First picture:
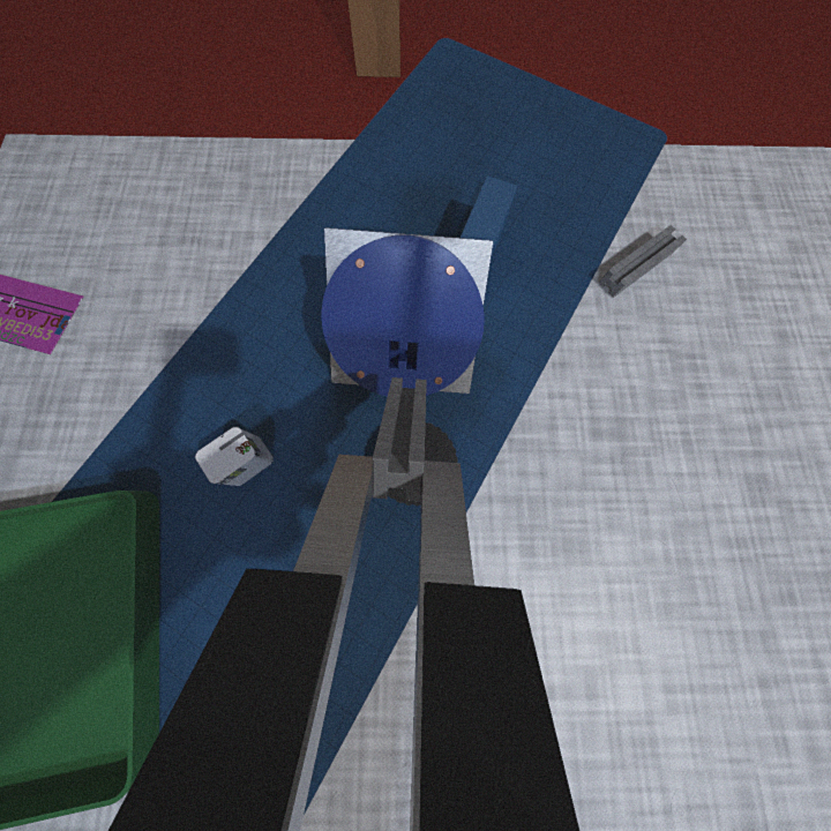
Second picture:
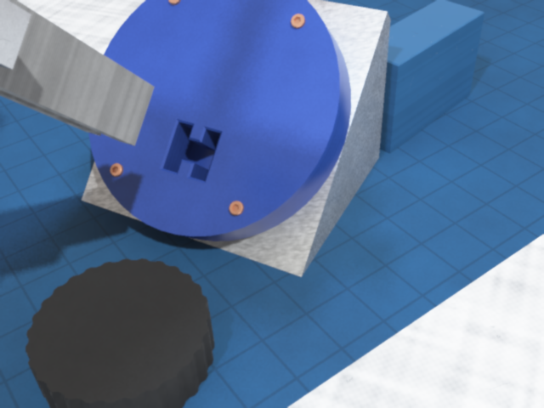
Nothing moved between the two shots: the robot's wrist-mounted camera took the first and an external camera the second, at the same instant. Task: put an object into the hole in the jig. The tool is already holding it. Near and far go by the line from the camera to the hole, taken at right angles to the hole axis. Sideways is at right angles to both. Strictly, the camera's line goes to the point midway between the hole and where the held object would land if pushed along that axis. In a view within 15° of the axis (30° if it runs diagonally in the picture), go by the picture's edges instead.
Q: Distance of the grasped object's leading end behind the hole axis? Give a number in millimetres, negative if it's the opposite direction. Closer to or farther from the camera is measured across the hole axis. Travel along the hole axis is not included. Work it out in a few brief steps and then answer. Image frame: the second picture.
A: The second picture: leading end at (120, 110), hole at (190, 150)
The first picture: leading end at (408, 393), hole at (402, 356)
Let g be the gap along the axis, d the offset away from the second picture's camera, and s the offset downward in the second picture
s ≈ -1.5 mm
In the second picture it looks 23.8 mm out along the axis: 0.51 g + 0.86 d = 23.8
In the first picture it looks 7.4 mm across the axis (right is positive): -1.0 d - 0.02 s = 7.4
Solving: g = 59.1 mm, d = -7.4 mm
=> -7.4

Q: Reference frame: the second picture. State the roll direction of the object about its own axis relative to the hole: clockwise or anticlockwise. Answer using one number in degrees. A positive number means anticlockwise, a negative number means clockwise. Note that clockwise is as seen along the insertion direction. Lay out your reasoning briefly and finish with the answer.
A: Across its leading end, its midline runs from (111, 137) to (129, 83)
Matched to the hole, that would run from (111, 137) to (129, 83)
So it's rolled about 0°
=> 0

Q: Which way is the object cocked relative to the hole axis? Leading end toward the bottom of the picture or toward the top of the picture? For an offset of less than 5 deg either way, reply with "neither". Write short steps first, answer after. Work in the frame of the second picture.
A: Leading end at (120, 110)
30 mm back along its center line: (55, 76)
If it were straight, that would be at (55, 76)
The difference has a component of 0.0 px toward the bottom of the picture
At about 3.91 px/mm, that's 0.0 / 3.91 = 0.0 mm
Its tail end leans asin(0.0 / 30) = 0° that way
=> neither

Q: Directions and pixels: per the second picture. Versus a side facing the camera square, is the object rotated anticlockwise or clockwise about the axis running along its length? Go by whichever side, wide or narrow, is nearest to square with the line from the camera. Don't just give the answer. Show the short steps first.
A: Across its leading end, its midline runs from (111, 137) to (129, 83)
Square to the camera, that would run from (107, 135) to (133, 84)
So it's rolled about 10° anticlockwise
=> Anticlockwise
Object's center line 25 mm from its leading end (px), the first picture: (405, 415)
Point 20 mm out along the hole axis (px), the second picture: (165, 137)
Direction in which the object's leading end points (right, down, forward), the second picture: [0.34, 0.15, 0.93]
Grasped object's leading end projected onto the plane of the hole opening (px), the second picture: (207, 154)
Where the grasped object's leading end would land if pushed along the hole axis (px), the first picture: (413, 356)

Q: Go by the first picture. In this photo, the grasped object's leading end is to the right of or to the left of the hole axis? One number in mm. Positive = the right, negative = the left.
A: 7.4

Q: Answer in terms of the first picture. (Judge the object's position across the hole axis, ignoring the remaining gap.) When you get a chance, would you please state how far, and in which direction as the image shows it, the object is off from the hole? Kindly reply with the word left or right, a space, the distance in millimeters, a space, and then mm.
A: right 7.4 mm
